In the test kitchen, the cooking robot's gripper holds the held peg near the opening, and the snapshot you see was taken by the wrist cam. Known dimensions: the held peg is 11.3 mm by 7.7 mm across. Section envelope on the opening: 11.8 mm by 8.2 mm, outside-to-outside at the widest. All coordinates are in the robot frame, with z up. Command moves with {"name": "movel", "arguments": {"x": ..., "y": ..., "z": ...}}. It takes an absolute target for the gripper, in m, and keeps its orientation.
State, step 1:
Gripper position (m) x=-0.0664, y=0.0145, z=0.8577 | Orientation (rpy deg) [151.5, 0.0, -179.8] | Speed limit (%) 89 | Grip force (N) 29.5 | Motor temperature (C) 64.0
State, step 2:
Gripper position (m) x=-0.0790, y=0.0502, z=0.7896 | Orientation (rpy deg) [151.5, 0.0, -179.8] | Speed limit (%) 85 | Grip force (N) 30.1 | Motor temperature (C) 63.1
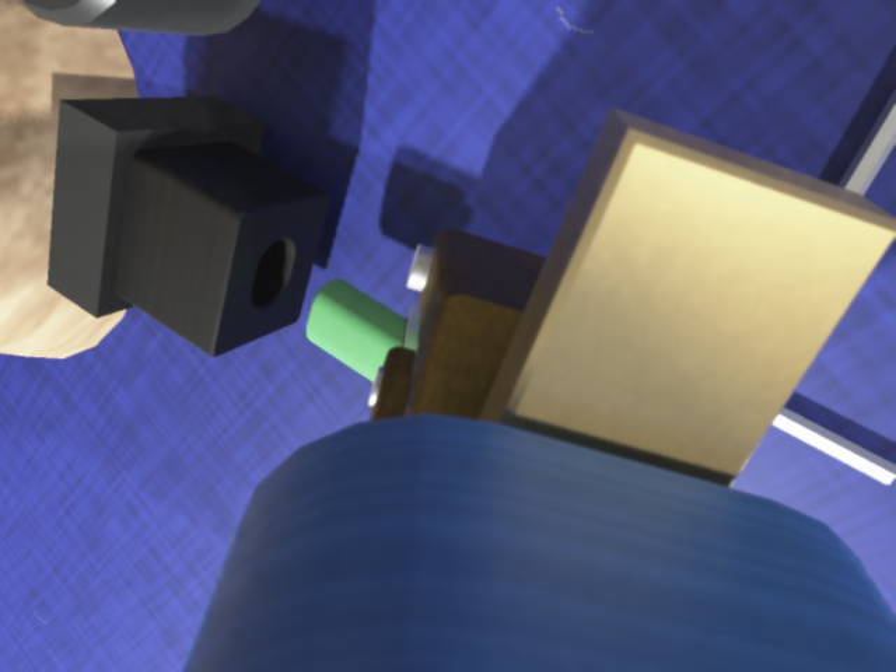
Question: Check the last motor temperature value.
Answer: 63.1 C
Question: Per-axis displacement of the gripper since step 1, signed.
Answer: x=-0.0126, y=0.0357, z=-0.0681
